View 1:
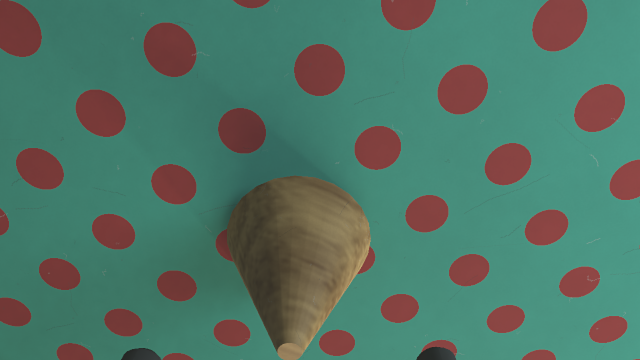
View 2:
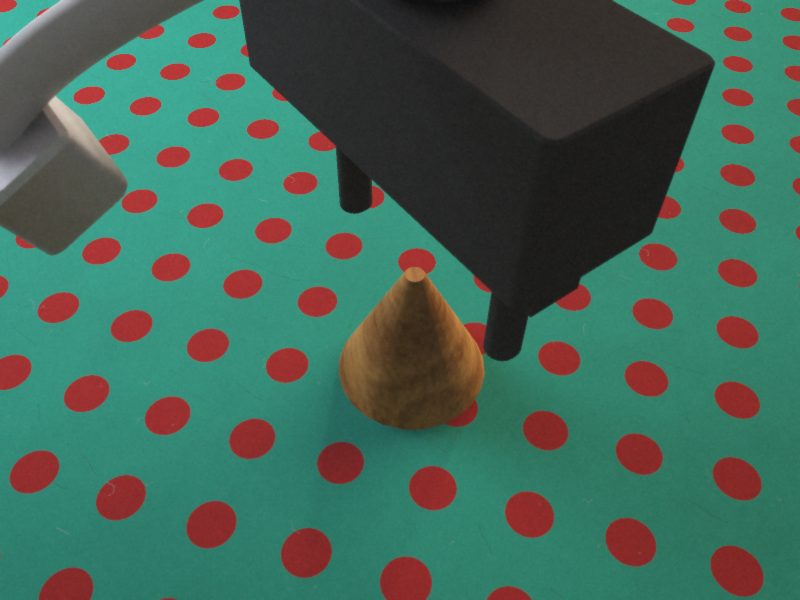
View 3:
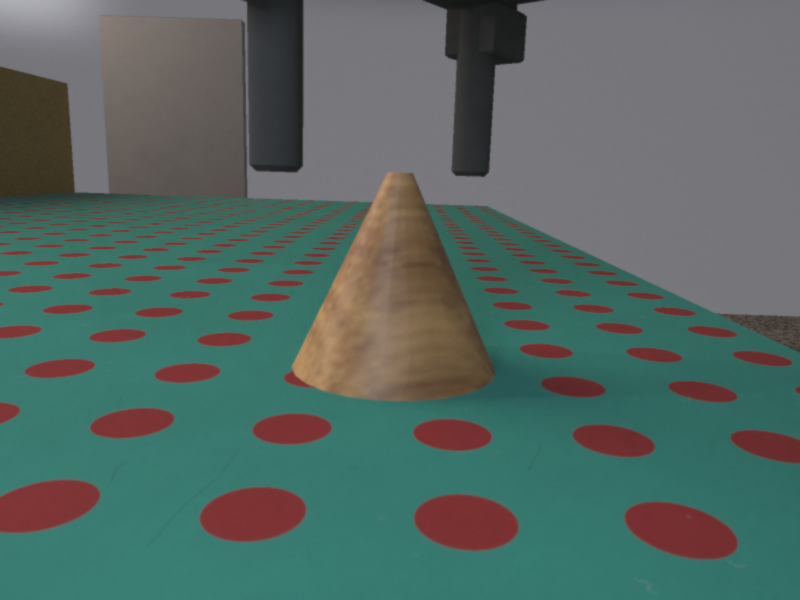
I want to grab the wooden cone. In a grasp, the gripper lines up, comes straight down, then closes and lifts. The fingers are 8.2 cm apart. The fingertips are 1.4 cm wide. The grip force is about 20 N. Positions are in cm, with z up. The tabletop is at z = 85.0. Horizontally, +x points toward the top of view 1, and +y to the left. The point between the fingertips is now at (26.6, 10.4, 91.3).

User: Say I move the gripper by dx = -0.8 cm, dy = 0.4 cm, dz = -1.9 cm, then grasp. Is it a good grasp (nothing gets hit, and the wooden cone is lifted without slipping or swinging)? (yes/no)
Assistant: no
